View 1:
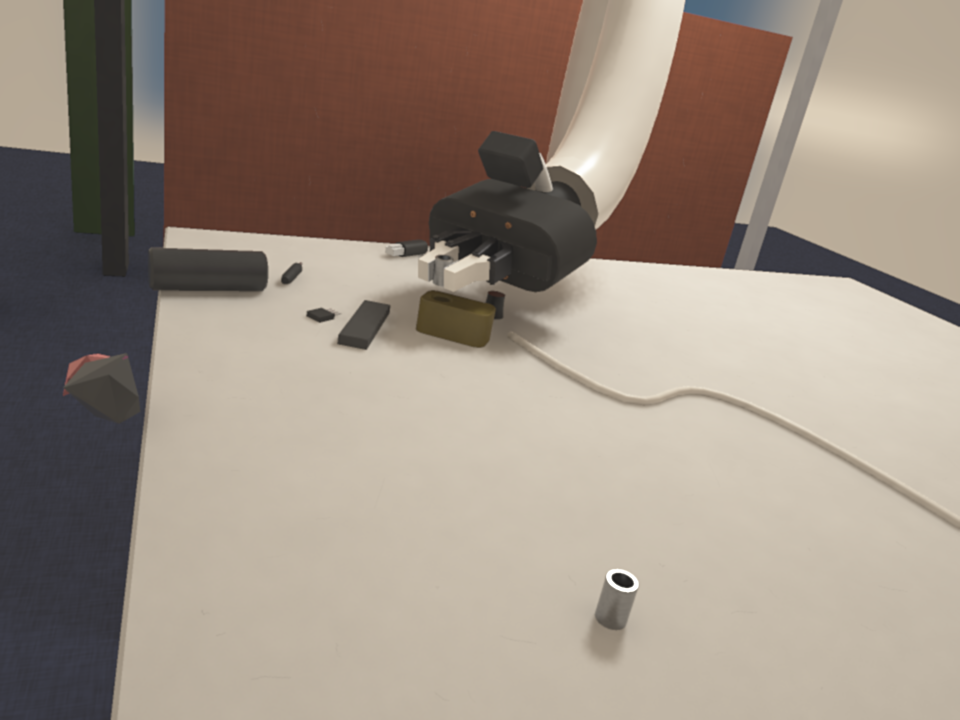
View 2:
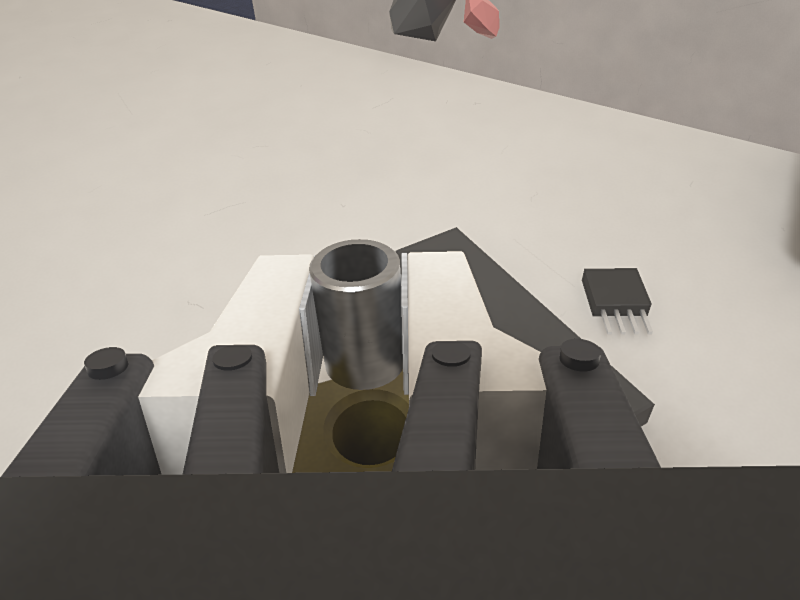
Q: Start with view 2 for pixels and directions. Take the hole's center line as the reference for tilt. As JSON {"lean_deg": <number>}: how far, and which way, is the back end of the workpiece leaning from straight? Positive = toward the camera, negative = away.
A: {"lean_deg": -5}
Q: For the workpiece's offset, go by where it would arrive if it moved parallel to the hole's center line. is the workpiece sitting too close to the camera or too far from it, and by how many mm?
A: too far from the camera, 4.2 mm
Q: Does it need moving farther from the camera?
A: No.
